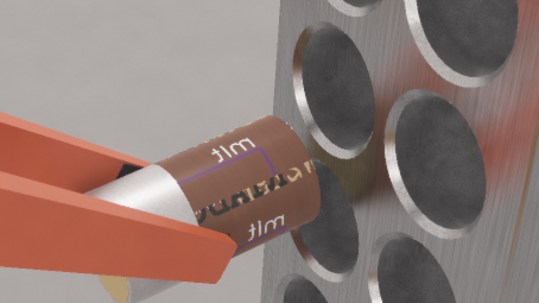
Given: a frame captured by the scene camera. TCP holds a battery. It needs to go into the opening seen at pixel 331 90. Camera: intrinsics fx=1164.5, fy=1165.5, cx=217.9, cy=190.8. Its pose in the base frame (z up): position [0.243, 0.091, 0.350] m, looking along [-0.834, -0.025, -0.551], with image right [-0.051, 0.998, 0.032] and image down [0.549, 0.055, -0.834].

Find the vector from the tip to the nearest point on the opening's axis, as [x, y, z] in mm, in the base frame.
[4.2, 2.8, 25.5]
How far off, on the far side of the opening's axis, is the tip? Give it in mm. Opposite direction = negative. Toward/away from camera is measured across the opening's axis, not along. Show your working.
Tip at (288, 168), opening at (331, 90)
Gap along the axis ≈ 8.9 mm
Pushed straight in, it lands at (314, 160)
Its miss has a component of 36.0 px away from the camera
Scale that way ≈ 1.88 px/mm
Offset = 36.0 / 1.88 = 19.1 mm
Answer: 19.1
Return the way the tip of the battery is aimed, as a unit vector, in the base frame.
[-0.56, 0.82, 0.14]
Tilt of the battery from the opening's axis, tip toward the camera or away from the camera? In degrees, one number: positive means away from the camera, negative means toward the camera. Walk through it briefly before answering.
Tip at (288, 168)
30 mm back along its center line: (199, 208)
If it were straight, that would be at (198, 195)
The difference has a component of 3.6 px away from the camera
At about 1.54 px/mm, that's 3.6 / 1.54 = 2.3 mm
Its back end leans asin(2.3 / 30) = 4° that way, so its tip points toward the camera
Answer: -4
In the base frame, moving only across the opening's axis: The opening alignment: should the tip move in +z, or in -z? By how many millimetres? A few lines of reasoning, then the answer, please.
Move down in the image ≈ -17.6 mm, along [0.49, 0.33, -0.81]
Move away from the camera ≈ -19.2 mm, along [-0.67, -0.45, -0.59]
z: -17.6 × -0.81 + -19.2 × -0.59 = 25.6 mm
Answer: 25.6 mm +z
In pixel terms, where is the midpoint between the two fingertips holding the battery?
(188, 222)
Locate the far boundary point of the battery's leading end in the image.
(265, 173)
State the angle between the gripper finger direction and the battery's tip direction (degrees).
38
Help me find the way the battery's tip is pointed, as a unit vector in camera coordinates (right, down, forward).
[0.85, -0.38, 0.37]
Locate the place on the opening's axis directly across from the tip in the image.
(305, 98)
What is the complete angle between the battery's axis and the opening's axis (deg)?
8
